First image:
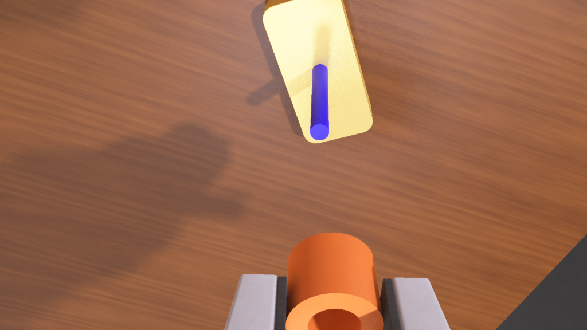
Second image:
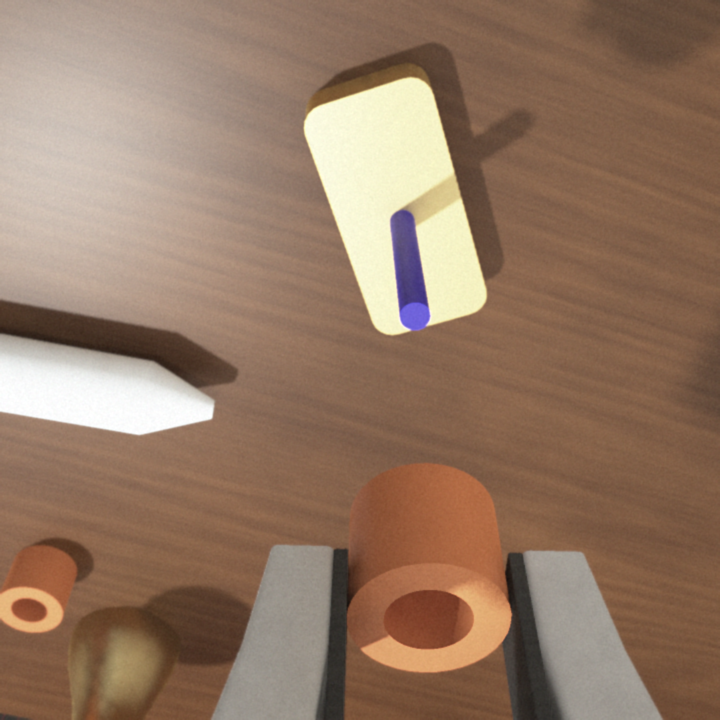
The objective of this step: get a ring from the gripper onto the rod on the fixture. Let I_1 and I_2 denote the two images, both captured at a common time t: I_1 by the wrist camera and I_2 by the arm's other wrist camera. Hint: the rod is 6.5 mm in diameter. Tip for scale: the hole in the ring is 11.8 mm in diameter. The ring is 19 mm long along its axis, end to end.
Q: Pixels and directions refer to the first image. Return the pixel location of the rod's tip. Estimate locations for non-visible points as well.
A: (319, 132)

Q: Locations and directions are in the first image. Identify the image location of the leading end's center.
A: (330, 264)

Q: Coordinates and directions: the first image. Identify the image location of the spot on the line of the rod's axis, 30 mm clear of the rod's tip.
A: (319, 186)

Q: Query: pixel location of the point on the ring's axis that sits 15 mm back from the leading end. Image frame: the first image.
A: (333, 312)

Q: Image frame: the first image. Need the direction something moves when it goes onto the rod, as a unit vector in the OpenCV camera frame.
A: [0.04, -0.58, 0.81]

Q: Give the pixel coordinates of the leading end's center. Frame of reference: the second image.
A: (422, 516)

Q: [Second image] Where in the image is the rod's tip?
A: (415, 316)

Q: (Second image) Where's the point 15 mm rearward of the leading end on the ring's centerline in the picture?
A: (427, 596)

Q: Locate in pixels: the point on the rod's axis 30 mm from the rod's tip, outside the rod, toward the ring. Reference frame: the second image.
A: (426, 401)

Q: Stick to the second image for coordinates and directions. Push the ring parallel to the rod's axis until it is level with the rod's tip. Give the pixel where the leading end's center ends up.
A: (400, 313)

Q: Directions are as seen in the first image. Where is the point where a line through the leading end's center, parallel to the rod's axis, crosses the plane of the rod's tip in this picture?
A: (328, 134)

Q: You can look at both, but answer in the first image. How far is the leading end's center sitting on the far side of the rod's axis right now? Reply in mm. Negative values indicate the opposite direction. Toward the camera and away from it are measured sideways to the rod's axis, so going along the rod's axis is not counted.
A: 1

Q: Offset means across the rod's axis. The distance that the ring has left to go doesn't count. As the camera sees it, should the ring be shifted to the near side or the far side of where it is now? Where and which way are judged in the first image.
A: the near side

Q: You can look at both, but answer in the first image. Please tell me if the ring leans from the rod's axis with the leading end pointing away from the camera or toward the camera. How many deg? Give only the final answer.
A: away, 1.1°

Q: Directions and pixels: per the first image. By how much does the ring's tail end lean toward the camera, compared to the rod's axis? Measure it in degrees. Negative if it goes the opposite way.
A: 1.1

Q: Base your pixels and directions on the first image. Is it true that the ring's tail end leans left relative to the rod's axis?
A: no

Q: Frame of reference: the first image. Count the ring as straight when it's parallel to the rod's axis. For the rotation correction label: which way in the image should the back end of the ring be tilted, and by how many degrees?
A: Left, 1.8°

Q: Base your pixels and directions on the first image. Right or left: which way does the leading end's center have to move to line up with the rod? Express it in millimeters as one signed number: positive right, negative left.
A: -3
